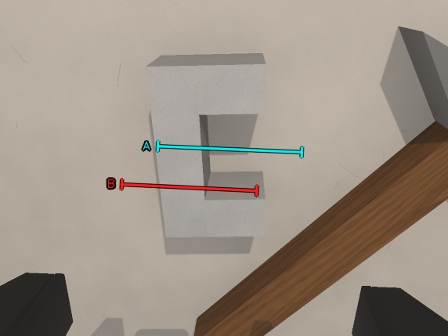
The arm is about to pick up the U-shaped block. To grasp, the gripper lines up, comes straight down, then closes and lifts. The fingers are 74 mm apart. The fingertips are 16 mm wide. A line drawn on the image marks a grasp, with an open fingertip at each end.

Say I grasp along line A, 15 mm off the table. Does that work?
Yes
